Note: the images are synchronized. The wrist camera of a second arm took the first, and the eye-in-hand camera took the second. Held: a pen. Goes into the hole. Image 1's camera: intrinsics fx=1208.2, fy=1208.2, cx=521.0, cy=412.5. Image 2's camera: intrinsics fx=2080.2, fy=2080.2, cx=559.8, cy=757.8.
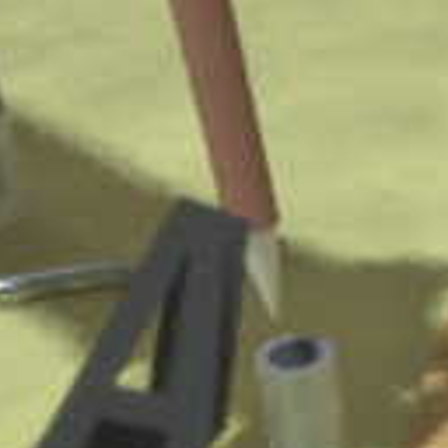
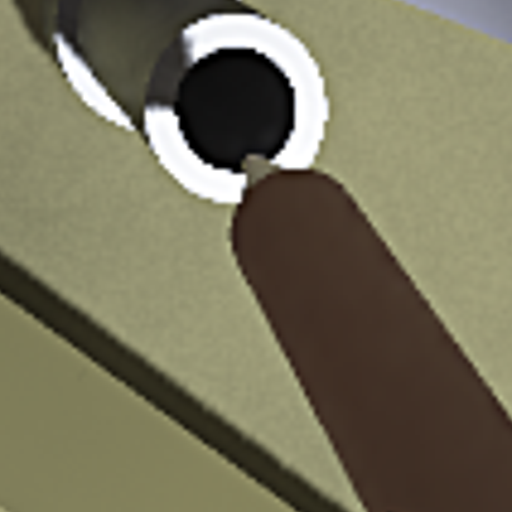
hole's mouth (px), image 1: (295, 354)
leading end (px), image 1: (276, 319)
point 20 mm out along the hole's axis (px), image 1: (280, 259)
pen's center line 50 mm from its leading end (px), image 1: (212, 49)
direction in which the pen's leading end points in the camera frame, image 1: [0.09, 0.83, 0.56]
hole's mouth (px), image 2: (236, 110)
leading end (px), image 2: (251, 160)
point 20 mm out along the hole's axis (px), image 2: (289, 159)
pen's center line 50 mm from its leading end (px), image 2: (390, 387)
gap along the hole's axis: 7.7 mm
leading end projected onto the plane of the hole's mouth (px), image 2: (232, 141)
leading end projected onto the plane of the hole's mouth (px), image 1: (281, 354)
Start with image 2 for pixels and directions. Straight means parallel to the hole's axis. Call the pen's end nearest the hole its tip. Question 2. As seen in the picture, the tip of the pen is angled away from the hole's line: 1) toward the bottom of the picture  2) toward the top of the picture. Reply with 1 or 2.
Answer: 2
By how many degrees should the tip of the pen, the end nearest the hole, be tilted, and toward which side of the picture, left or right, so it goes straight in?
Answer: 2.3° to the left
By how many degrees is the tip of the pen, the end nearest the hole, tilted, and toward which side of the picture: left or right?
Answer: 2.3° to the right
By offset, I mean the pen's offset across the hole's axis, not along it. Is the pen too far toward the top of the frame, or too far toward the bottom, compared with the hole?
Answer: Too far toward the bottom
